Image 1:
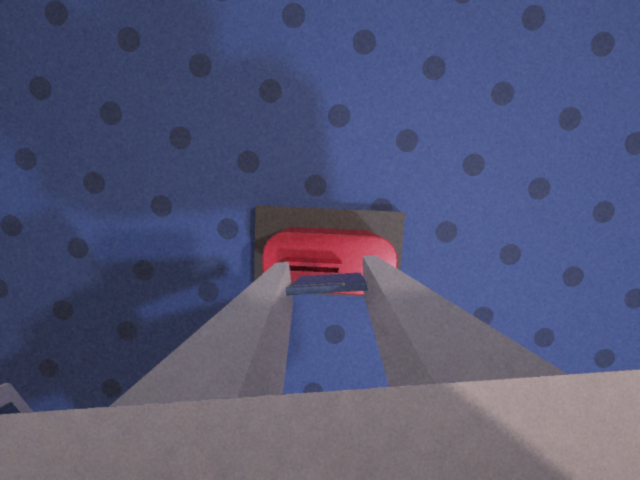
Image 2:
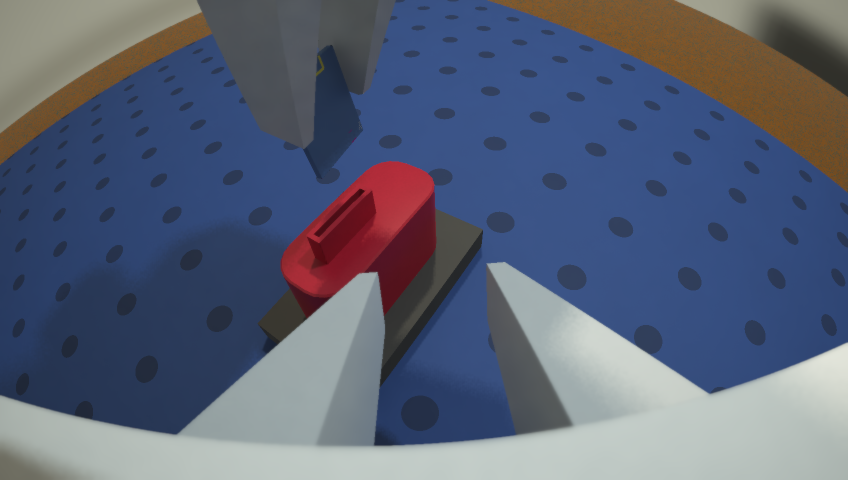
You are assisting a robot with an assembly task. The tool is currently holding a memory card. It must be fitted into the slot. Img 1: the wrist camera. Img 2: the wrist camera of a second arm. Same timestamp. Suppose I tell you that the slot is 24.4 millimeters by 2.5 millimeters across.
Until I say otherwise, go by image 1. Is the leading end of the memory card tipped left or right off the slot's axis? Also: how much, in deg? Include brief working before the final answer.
Leading end at [330, 276]
30 mm back along its center line: [326, 288]
If it were straight, that would be at [334, 302]
The difference has a component of 7.9 px left
At about 3.35 px/mm, that's 7.9 / 3.35 = 2.4 mm
Its tail end leans asin(2.4 / 30) = 5° that way, so its leading end points right
Answer: Right, 5°

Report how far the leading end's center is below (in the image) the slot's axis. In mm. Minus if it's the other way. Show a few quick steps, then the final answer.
Leading end at [330, 276], slot at [312, 269]
Gap along the axis ≈ 18.8 mm
Pushed straight in, it lands at [329, 266]
Its miss has a component of 2.5 px up in the image
Scale that way ≈ 2.07 px/mm
Offset = 2.5 / 2.07 = 1.2 mm
Answer: -1.2

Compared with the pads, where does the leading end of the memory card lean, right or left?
Right

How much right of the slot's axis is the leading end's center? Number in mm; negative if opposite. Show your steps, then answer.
Leading end at [330, 276], slot at [312, 269]
Gap along the axis ≈ 18.8 mm
Pushed straight in, it lands at [329, 266]
Its miss has a component of 16.7 px right
Scale that way ≈ 2.12 px/mm
Offset = 16.7 / 2.12 = 7.9 mm
Answer: 7.9

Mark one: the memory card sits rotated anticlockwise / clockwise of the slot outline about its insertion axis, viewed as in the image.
anticlockwise

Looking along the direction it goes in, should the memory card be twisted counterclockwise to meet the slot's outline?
No.

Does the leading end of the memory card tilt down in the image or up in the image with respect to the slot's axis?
Down
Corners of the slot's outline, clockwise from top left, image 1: [287, 265], [338, 267], [338, 272], [287, 270]
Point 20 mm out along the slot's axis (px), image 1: [311, 280]
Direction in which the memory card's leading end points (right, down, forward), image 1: [0.09, 0.01, 1.00]
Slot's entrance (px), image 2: [340, 211]
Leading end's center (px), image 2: [341, 153]
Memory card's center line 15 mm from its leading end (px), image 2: [325, 114]
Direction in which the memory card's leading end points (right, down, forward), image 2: [0.20, 0.62, 0.76]
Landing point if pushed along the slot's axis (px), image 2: [351, 195]

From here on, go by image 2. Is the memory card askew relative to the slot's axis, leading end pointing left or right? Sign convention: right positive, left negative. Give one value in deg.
9

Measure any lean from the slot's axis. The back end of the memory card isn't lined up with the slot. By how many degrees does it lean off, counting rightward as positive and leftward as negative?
-9°
